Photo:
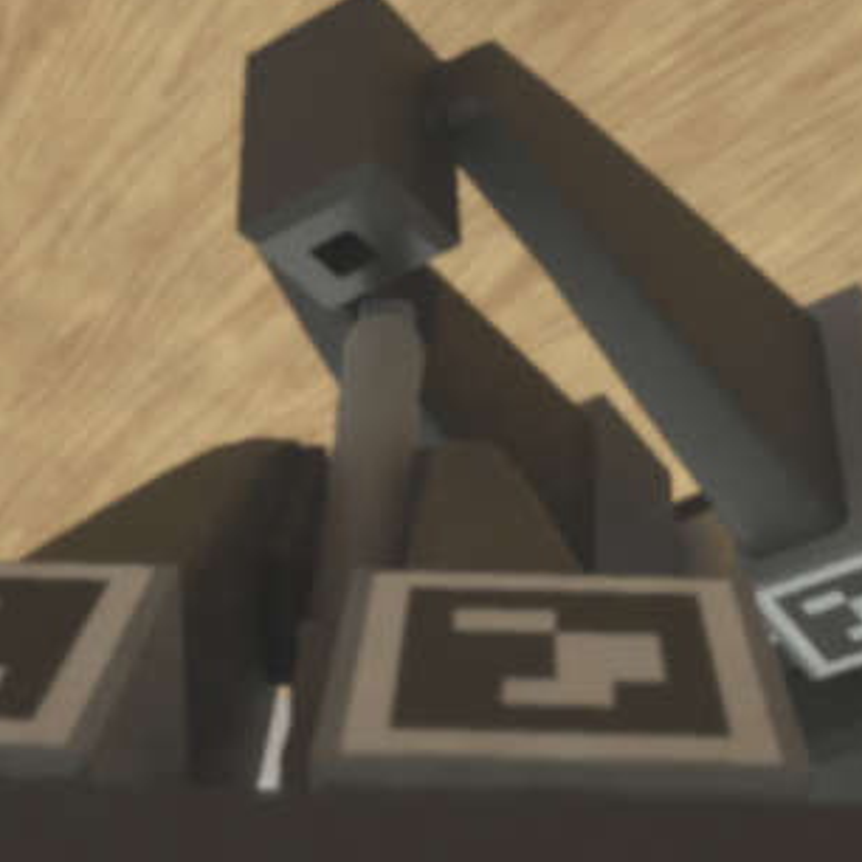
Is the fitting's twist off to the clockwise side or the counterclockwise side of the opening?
clockwise
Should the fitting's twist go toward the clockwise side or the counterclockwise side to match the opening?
counterclockwise
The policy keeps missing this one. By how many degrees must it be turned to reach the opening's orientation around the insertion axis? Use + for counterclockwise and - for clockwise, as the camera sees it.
34°
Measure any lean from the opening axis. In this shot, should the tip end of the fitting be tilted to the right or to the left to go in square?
It should be tilted to the left.
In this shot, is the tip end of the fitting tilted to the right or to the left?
It's tilted to the right.
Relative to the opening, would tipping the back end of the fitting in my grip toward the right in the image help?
Yes
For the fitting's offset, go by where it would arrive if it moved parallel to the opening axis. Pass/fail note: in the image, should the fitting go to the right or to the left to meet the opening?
To the left
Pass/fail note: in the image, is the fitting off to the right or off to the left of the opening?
Off to the right
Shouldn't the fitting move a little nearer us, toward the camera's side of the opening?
Yes
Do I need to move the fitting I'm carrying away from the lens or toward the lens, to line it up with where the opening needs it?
I need to move it toward the lens.
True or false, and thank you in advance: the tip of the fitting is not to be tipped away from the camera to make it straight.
True
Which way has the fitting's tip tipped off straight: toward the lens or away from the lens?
Away from the lens, by 13°.
